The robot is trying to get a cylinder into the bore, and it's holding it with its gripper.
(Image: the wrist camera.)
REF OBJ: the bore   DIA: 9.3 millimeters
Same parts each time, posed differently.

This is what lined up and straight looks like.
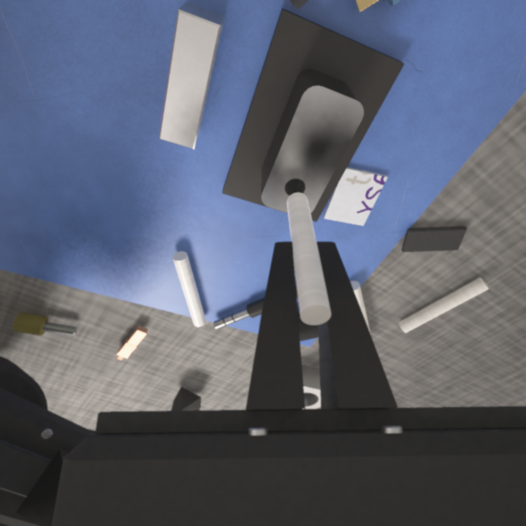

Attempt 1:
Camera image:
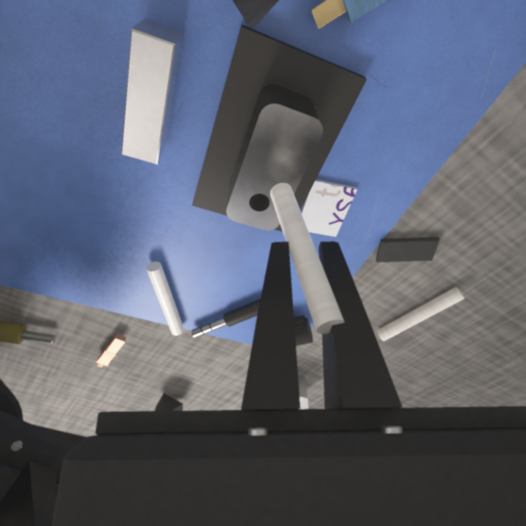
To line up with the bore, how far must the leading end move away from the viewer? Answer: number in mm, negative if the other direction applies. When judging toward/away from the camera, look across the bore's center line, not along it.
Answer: 10.2
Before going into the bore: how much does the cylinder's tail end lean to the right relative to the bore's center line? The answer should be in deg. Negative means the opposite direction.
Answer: 11

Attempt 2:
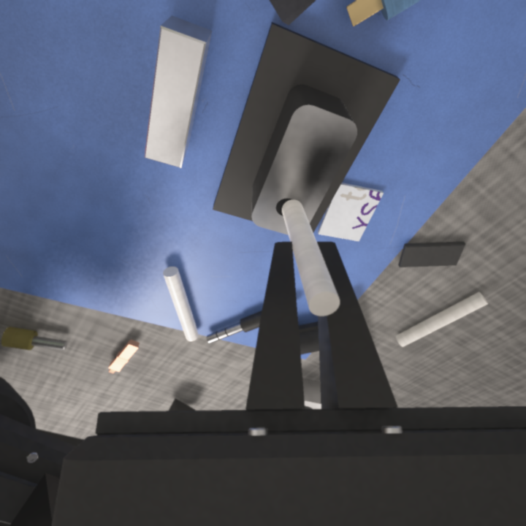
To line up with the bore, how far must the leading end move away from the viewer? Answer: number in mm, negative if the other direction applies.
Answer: -0.7
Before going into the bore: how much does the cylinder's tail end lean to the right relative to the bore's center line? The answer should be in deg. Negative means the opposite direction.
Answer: 5

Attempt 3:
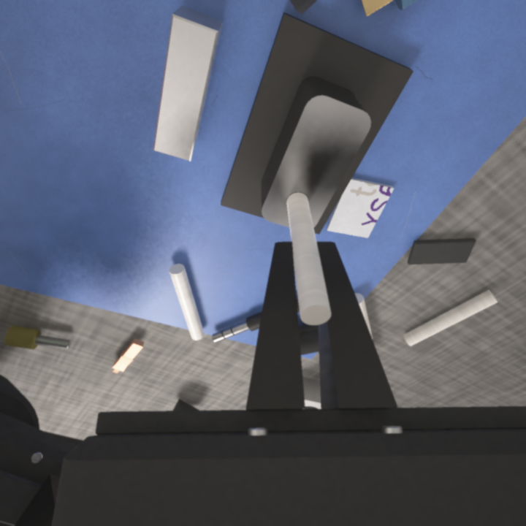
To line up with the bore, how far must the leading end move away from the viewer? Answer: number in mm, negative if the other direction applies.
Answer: 0.0
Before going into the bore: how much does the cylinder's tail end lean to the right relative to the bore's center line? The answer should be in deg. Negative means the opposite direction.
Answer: 0

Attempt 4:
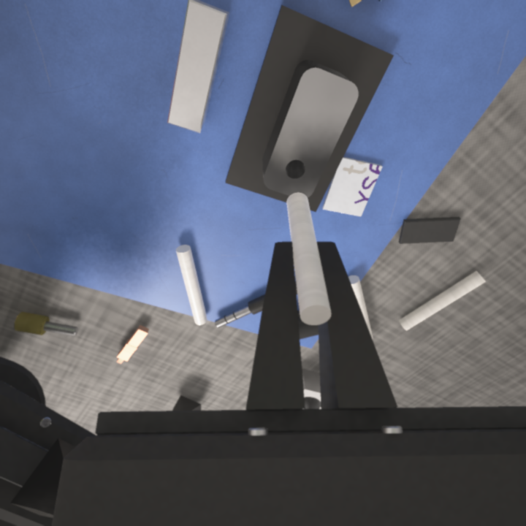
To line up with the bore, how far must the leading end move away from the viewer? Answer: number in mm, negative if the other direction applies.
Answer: -4.0
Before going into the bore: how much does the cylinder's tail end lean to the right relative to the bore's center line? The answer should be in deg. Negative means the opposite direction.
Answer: -2

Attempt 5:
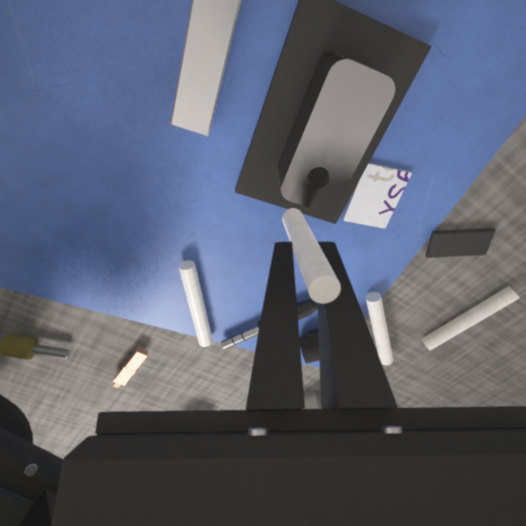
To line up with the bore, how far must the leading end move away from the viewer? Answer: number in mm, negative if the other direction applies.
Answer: -13.7
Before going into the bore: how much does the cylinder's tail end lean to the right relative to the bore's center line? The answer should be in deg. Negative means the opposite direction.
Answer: 5

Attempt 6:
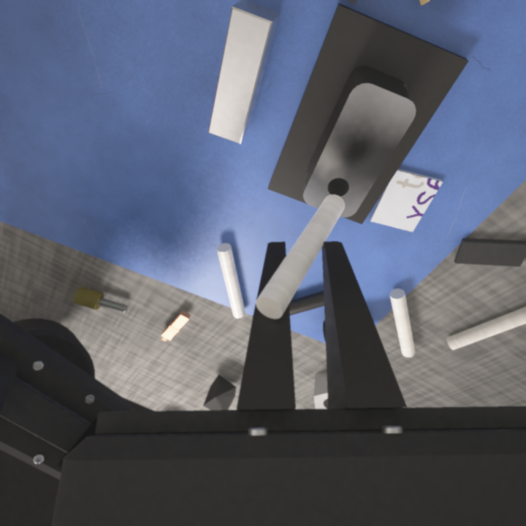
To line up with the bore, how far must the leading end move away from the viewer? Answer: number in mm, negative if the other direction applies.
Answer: -0.8
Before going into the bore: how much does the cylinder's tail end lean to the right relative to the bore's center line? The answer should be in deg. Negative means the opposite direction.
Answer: -17

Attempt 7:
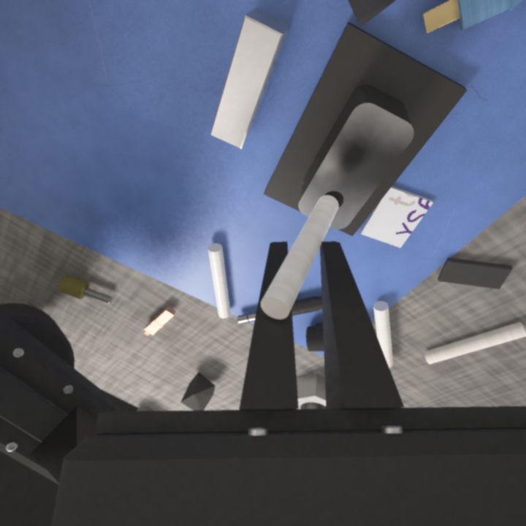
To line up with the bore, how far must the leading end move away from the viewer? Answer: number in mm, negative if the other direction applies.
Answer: 4.3
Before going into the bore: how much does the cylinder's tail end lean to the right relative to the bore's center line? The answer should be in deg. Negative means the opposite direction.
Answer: -12
